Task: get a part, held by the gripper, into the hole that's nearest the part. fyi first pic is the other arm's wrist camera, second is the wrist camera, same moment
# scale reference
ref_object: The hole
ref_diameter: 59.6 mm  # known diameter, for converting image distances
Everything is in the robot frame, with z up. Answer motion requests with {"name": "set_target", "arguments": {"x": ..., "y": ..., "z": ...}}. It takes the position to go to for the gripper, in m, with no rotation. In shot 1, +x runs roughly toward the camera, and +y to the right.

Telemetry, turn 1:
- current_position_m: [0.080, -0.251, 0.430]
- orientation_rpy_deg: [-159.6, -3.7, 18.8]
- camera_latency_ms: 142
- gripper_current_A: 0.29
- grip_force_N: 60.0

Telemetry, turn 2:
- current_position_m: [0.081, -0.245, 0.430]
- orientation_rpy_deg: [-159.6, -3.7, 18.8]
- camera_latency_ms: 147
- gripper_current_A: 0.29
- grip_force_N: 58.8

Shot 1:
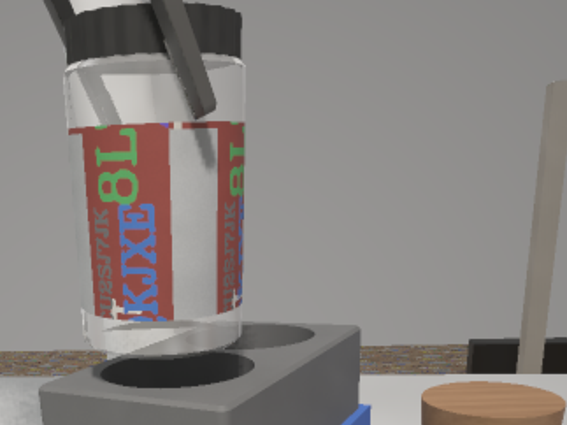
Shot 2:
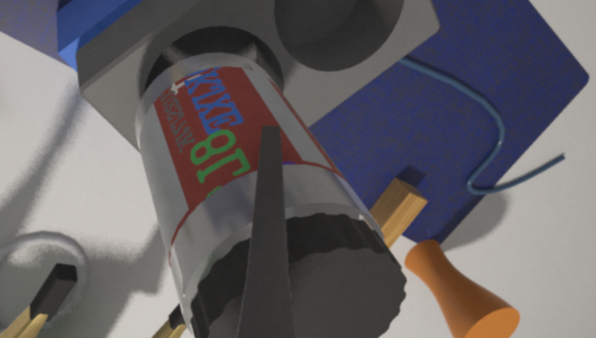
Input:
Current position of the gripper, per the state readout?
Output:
[0.081, -0.245, 0.430]

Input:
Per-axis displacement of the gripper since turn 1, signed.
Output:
[0.001, 0.006, 0.000]

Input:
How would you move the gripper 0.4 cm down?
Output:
{"name": "set_target", "arguments": {"x": 0.081, "y": -0.245, "z": 0.426}}
